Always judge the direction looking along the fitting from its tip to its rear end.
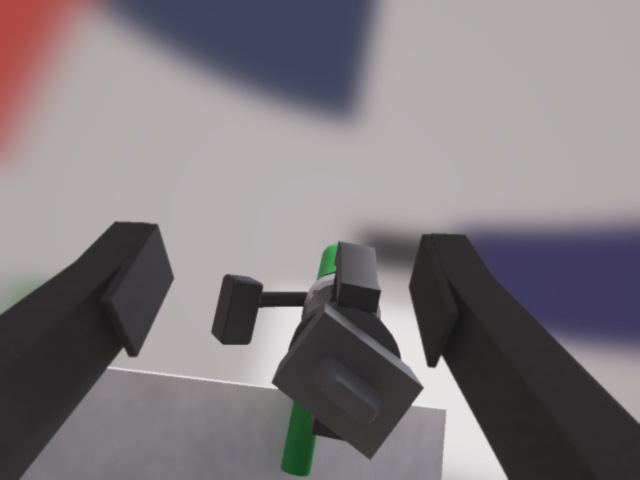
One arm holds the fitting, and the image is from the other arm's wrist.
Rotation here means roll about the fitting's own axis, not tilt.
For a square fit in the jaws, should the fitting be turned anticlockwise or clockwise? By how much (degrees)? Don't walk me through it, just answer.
Anticlockwise, 26°

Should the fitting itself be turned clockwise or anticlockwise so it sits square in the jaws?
Anticlockwise
